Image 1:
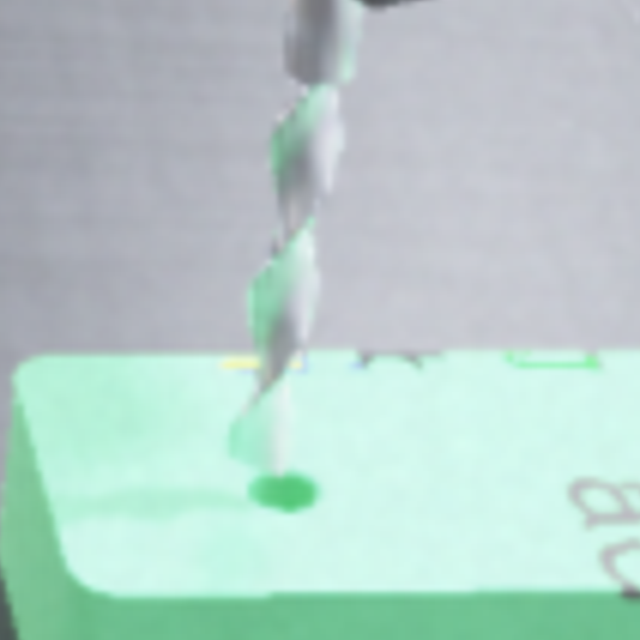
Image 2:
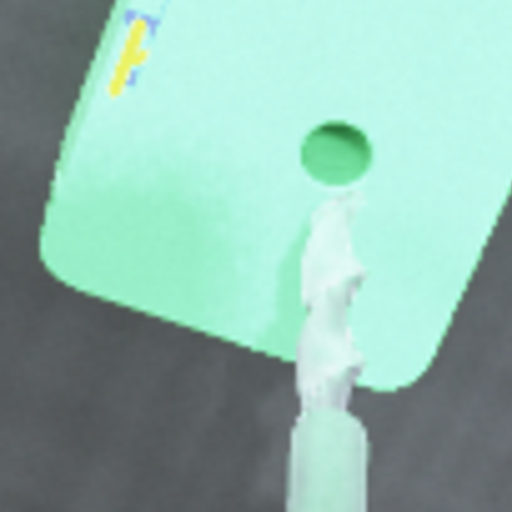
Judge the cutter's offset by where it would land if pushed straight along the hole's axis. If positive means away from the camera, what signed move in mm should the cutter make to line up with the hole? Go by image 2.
-3 mm
